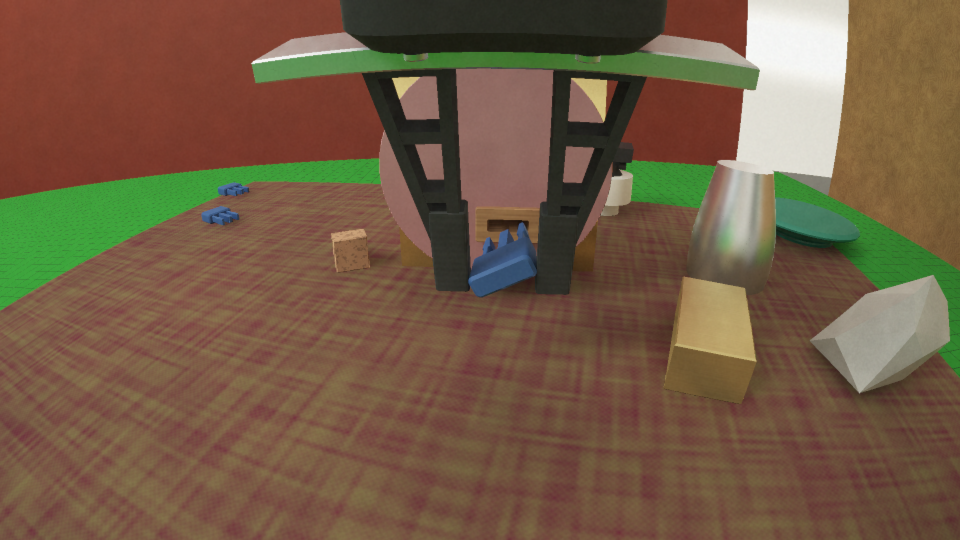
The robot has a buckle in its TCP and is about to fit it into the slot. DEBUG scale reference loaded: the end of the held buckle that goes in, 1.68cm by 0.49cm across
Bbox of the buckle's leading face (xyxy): [485, 222, 528, 249]

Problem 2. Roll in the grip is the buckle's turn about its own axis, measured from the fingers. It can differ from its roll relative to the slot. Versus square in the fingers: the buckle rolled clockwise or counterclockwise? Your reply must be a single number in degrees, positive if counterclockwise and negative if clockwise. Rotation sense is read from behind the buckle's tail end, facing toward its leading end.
27

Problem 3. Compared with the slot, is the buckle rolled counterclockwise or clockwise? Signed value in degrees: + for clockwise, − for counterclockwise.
-27

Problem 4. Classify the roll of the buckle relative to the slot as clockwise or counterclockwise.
Counterclockwise

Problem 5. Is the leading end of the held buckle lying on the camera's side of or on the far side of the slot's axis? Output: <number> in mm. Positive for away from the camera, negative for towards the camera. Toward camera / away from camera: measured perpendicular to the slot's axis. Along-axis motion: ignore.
-4
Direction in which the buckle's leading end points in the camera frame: [0.10, -0.44, 0.89]

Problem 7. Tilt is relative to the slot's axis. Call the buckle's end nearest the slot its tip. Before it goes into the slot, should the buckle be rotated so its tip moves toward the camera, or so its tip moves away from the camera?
It should be rotated so its tip moves away from the camera.

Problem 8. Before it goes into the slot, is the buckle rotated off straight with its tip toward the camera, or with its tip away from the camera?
It's rotated with its tip toward the camera.
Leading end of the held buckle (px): (507, 235)
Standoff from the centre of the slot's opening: 22 mm
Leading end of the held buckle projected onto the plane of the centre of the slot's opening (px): (508, 217)
